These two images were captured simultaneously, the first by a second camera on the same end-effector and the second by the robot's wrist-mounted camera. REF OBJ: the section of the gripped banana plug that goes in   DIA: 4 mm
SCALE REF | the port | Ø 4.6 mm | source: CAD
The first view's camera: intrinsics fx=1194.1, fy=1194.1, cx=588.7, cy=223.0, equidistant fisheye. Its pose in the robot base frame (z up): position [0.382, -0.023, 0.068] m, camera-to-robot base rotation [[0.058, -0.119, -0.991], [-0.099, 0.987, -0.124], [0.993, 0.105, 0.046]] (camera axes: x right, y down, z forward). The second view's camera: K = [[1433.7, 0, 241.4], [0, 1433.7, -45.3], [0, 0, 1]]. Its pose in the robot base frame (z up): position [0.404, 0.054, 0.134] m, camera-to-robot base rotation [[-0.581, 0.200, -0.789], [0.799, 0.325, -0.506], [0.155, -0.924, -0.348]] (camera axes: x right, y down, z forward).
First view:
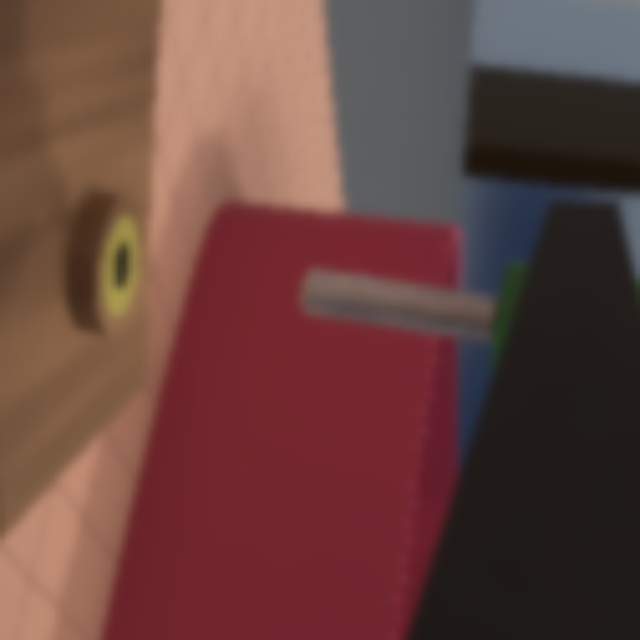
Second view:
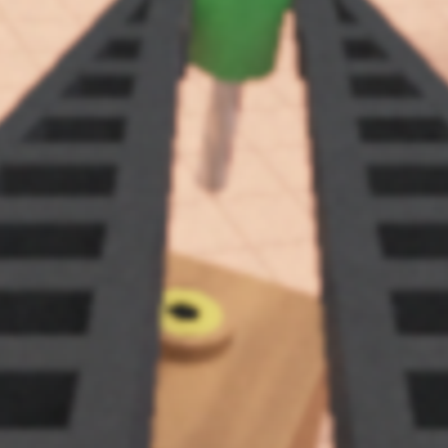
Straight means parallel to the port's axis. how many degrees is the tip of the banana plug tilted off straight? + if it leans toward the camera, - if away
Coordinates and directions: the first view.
-4°
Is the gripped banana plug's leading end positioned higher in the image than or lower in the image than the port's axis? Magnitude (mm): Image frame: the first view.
Lower, 0.3 mm
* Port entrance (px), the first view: (121, 266)
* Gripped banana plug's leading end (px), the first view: (305, 290)
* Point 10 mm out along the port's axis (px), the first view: (223, 278)
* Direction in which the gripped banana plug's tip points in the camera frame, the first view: [-0.99, -0.14, 0.04]
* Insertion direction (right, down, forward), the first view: [-0.99, -0.11, -0.05]
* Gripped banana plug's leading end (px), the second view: (210, 188)
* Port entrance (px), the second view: (184, 312)
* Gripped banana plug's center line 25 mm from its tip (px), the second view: (240, 6)
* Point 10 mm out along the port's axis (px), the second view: (195, 243)
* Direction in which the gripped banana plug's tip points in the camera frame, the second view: [-0.15, 0.89, 0.43]
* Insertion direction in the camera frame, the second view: [-0.15, 0.92, 0.35]
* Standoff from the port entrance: 17.5 mm
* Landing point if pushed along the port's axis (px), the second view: (190, 310)
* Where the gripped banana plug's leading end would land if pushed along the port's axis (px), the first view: (124, 269)
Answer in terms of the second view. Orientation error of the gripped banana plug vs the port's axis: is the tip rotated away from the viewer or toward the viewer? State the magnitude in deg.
Away, 5 degrees
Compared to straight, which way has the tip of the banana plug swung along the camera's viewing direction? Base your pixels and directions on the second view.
Away from the camera
